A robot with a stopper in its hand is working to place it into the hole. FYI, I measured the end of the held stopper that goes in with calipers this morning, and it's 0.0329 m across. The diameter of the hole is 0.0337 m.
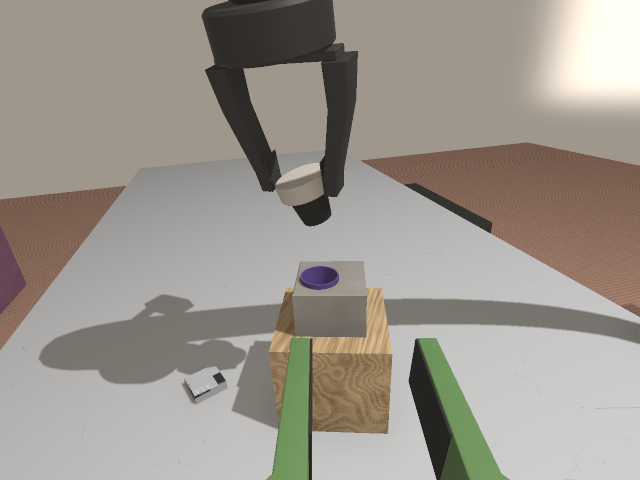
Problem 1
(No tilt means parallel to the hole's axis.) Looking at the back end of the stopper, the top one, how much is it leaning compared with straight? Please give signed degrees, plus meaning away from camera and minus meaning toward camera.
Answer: -7°
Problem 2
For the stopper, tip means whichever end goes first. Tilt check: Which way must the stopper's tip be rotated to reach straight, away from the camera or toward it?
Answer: The tip must be rotated 7° toward the camera.
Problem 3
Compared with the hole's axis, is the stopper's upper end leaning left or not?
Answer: Yes
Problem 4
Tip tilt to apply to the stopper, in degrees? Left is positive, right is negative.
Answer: +18°
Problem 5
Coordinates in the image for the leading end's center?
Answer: (317, 217)
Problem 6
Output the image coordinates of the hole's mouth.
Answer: (319, 275)
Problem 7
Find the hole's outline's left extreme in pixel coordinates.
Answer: (301, 276)
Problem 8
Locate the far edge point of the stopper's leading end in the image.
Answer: (316, 211)
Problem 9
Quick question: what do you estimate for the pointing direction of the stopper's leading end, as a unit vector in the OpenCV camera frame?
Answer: [0.35, 0.78, 0.51]
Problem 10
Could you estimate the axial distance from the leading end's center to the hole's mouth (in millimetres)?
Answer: 57 mm
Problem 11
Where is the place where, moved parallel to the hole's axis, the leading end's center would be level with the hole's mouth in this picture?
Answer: (320, 274)
